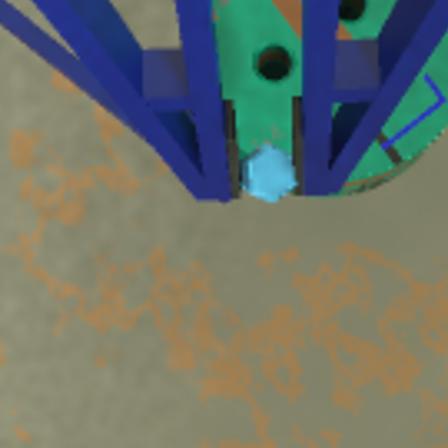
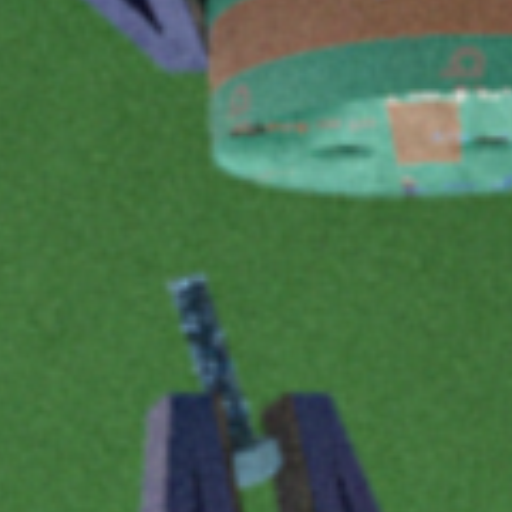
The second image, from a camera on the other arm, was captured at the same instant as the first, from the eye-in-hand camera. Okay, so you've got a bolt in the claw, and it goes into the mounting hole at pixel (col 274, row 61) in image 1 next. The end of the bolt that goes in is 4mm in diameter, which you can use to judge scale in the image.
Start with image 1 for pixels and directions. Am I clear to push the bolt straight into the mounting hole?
No. Swing the bolt's tail end 21° left and 5° toward the top of the picture, pivoting on its leading end. Move the bolt 7.8 mm right and 17.6 mm toward the top of the picture. Then push it straight in.
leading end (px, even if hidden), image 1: (219, 175)
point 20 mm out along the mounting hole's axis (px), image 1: (274, 30)
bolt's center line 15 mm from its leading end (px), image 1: (255, 173)
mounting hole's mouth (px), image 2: (342, 153)
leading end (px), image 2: (186, 279)
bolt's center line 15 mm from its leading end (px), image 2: (231, 417)
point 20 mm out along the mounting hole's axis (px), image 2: (351, 359)
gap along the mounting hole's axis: 10.2 mm
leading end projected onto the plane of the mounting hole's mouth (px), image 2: (183, 179)
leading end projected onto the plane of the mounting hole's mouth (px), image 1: (222, 183)
